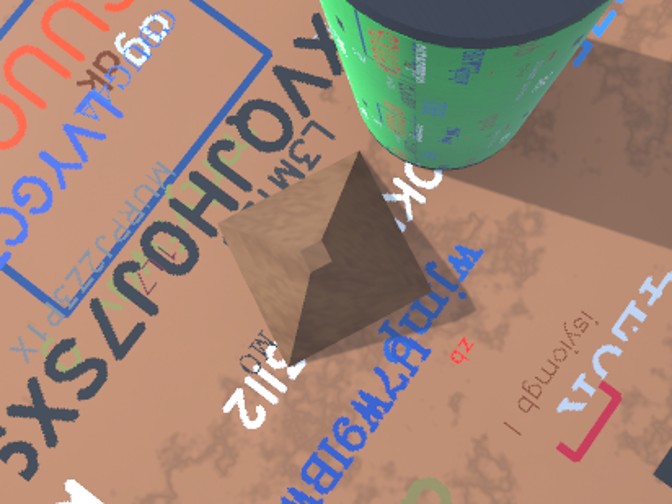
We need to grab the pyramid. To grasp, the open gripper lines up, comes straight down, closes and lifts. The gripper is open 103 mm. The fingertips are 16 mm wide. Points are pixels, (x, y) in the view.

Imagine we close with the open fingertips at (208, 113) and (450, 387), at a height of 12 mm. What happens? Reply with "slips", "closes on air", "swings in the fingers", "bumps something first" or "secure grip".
slips
